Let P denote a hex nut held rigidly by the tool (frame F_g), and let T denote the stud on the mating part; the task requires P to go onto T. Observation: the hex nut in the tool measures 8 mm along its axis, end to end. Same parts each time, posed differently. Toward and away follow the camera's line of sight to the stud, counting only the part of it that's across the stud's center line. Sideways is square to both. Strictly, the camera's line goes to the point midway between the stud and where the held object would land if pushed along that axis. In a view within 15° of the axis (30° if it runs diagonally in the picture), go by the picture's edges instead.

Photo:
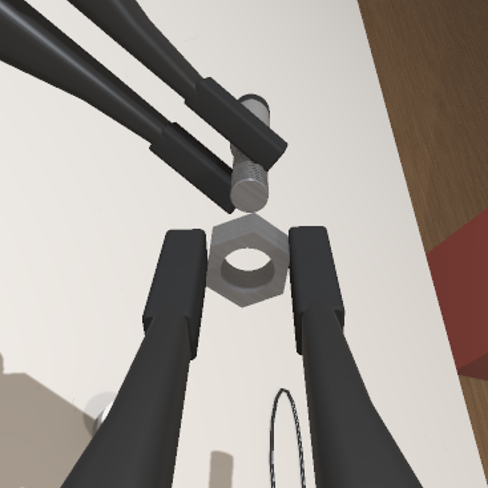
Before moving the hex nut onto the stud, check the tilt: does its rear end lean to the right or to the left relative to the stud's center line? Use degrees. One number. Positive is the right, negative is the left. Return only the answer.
0.0

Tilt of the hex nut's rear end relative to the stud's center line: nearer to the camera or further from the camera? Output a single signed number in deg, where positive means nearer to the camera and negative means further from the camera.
0.0

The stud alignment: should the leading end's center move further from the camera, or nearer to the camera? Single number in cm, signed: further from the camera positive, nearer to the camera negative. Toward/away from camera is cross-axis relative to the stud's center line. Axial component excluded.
0.00
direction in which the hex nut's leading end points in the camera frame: [-0.09, -0.49, 0.87]

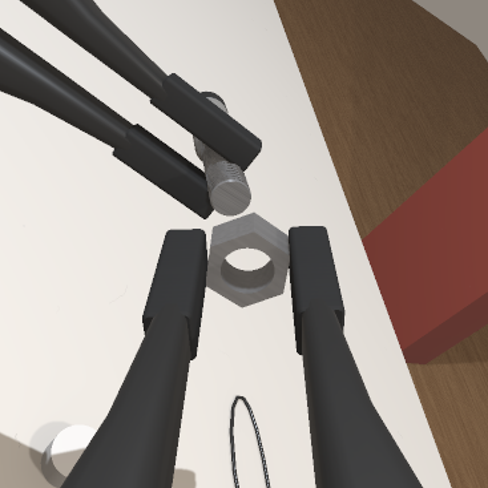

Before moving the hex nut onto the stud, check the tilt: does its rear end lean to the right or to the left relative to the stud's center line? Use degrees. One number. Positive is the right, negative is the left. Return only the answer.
-8.8

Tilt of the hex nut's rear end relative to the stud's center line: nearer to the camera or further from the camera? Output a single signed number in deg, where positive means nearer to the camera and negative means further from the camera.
1.7

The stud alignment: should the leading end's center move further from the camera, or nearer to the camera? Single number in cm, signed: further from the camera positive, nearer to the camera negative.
-0.37
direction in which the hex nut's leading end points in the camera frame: [-0.09, -0.49, 0.87]

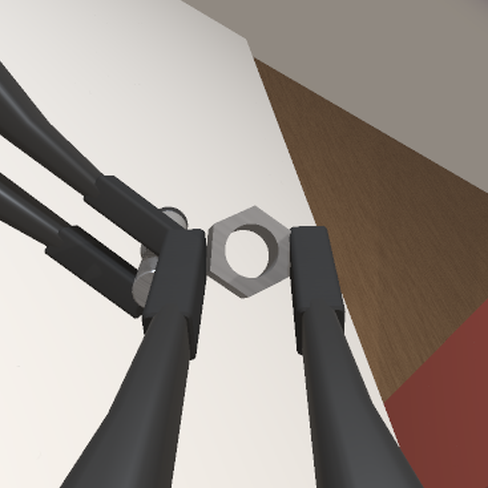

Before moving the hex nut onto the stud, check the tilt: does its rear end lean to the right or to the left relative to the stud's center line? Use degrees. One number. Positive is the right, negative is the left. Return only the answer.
6.5

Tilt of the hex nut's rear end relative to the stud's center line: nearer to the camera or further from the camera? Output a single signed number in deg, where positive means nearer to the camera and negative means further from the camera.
21.6

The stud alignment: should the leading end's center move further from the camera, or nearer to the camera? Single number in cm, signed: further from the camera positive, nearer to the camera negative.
1.18
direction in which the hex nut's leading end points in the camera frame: [-0.31, 0.15, 0.94]

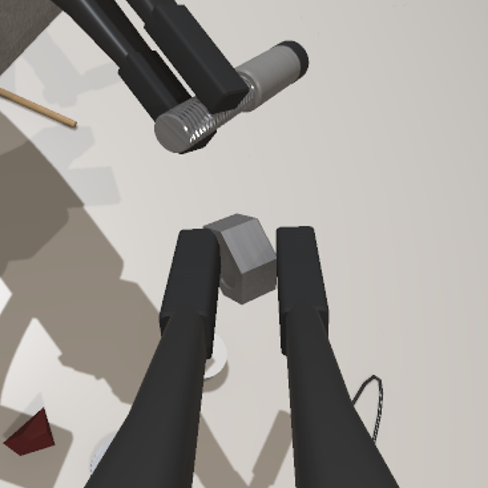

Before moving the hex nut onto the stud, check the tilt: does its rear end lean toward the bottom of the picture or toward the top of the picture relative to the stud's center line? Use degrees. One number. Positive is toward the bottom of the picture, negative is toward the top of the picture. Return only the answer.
-19.6

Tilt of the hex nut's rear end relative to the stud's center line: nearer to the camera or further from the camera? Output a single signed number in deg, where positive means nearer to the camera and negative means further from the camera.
-26.6

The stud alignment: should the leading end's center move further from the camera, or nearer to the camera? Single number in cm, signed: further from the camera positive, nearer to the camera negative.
0.96
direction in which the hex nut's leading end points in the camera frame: [0.81, -0.34, 0.48]

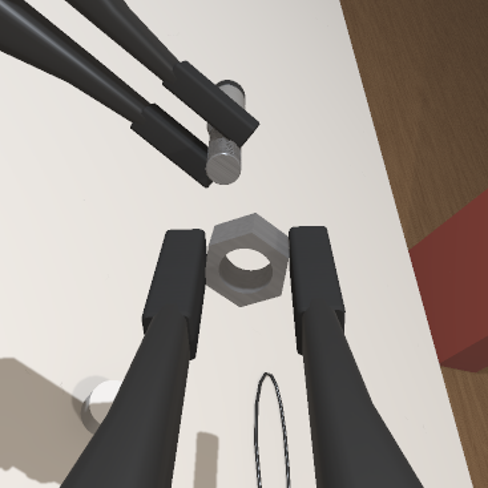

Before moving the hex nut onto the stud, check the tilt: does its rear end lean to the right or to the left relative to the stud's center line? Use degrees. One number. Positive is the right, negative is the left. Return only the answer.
-6.4

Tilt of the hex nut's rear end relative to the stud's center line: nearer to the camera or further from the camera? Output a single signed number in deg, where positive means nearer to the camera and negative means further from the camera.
-0.8

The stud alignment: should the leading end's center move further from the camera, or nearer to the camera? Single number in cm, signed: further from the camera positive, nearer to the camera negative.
-0.03
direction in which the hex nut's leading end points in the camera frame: [0.00, -0.50, 0.87]

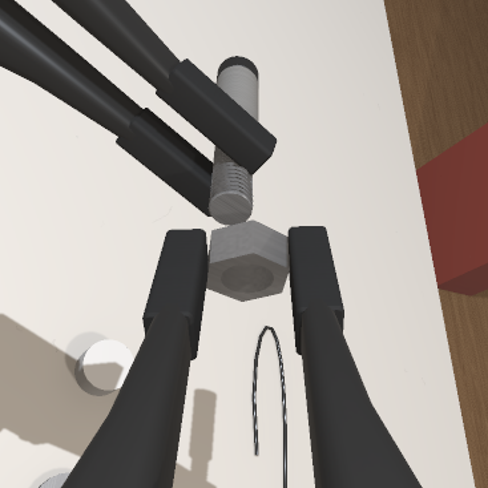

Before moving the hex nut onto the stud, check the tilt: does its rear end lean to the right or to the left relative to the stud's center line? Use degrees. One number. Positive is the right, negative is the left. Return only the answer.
0.7

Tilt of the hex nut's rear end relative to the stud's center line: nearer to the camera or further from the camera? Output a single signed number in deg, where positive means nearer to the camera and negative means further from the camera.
-12.6

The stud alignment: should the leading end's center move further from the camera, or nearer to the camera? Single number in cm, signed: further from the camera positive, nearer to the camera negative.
-0.26
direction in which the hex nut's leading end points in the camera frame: [-0.07, -0.79, 0.61]

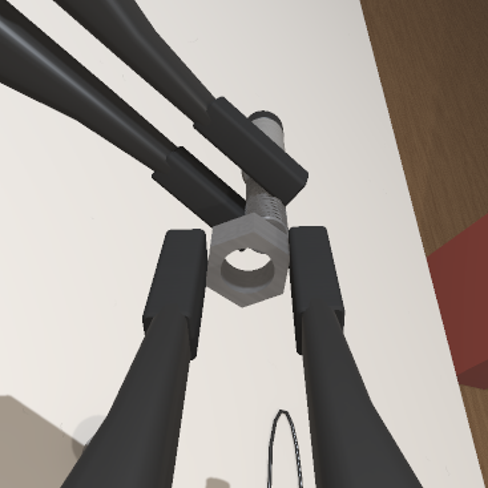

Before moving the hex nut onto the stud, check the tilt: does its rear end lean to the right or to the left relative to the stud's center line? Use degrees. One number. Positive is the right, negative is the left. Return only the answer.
0.0

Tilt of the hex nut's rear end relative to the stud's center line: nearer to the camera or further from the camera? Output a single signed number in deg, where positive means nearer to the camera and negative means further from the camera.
0.0

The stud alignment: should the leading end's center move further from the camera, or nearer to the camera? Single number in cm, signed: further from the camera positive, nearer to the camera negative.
-0.06
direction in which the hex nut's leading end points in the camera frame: [-0.09, -0.49, 0.87]

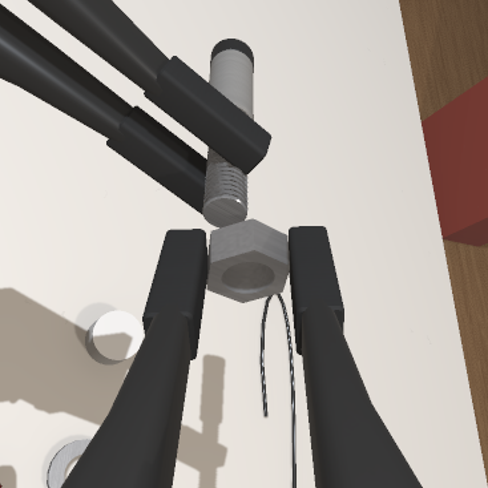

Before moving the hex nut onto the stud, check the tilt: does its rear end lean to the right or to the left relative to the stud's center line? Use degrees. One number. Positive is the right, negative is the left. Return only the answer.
2.6

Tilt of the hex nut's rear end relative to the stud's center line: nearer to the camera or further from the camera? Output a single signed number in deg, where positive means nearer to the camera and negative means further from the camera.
-4.8

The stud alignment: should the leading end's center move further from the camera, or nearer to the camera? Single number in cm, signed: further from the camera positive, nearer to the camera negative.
-0.27
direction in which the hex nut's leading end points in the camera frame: [-0.11, -0.76, 0.64]
